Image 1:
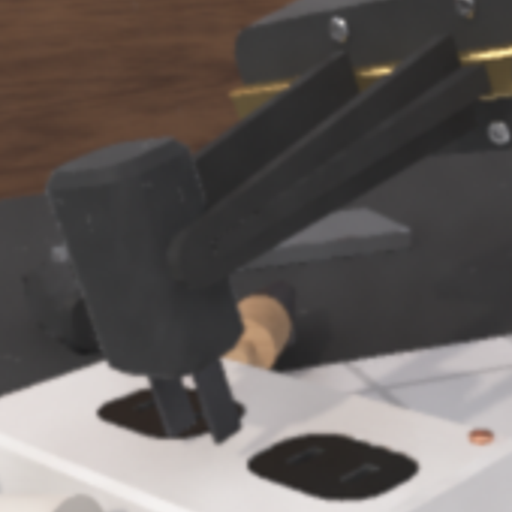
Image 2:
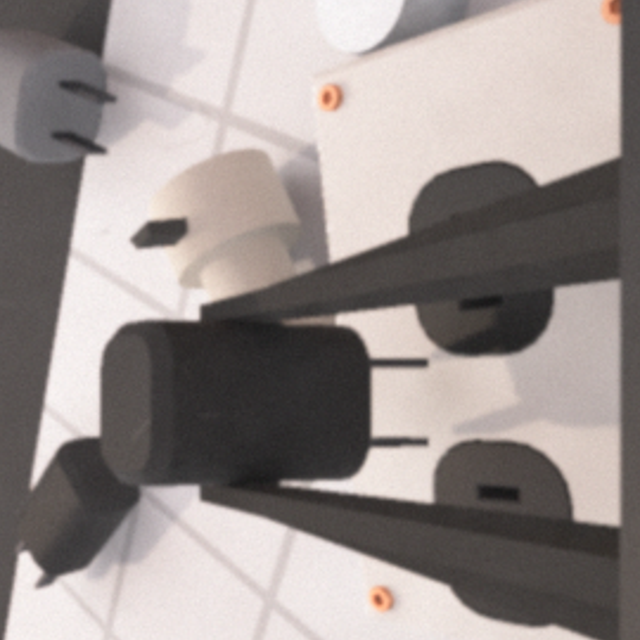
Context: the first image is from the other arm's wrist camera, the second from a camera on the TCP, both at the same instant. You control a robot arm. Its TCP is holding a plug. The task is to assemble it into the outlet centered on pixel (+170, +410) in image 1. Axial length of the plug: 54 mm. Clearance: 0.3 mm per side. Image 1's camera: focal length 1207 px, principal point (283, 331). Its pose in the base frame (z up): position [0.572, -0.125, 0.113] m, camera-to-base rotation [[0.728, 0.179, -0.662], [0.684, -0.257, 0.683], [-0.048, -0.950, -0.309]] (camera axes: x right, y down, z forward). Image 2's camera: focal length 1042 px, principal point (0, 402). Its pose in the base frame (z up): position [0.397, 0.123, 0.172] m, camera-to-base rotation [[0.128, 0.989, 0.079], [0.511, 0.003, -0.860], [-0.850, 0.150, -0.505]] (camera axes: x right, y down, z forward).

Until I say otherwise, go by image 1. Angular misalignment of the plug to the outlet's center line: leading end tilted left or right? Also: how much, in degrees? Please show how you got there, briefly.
Leading end at (205, 434)
50 mm back along its center line: (119, 174)
If it were straight, that would be at (185, 162)
The difference has a component of 67.3 px left
At about 5.92 px/mm, that's 67.3 / 5.92 = 11.4 mm
Its back end leans asin(11.4 / 50) = 13° that way, so its leading end points right
Answer: 13° right
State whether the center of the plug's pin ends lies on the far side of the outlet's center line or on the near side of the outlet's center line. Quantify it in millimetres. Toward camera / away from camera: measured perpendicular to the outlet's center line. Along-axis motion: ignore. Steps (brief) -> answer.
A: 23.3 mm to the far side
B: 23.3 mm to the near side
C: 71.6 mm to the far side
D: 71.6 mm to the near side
Image 1: leading end at (205, 434), outlet at (170, 410)
Image 2: leading end at (416, 402), outlet at (476, 261)
Let g be the gap along the axis, d the offset away from image 1's camera, and s the offset to the right in image 1
s ≈ 6.2 mm
In image 1 it looks -4.8 mm out along the axis: 0.93 g + 0.36 d = -4.8
In image 2 it looks 10.9 mm out along the axis: 0.57 g - 0.54 d - 0.62 s = 10.9
Solving: g = 3.8 mm, d = -23.3 mm
Answer: B
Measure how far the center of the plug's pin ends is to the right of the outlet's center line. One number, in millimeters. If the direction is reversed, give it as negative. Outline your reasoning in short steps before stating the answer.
Leading end at (205, 434), outlet at (170, 410)
Gap along the axis ≈ 3.9 mm
Pushed straight in, it lands at (206, 454)
Its miss has a component of 32.5 px right
Scale that way ≈ 5.21 px/mm
Offset = 32.5 / 5.21 = 6.2 mm
Answer: 6.2
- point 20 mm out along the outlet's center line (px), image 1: (163, 316)
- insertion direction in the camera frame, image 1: [0.05, 0.95, 0.31]
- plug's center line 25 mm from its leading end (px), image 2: (288, 402)
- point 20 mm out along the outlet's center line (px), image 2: (391, 272)
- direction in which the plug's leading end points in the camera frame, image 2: [0.94, 0.00, 0.35]
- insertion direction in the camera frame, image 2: [0.85, -0.15, 0.50]
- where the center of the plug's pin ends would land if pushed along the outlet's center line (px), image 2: (431, 399)
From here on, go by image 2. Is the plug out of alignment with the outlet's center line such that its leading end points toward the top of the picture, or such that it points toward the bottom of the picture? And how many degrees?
9° down
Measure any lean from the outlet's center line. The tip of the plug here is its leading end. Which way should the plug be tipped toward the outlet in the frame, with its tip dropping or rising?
rising
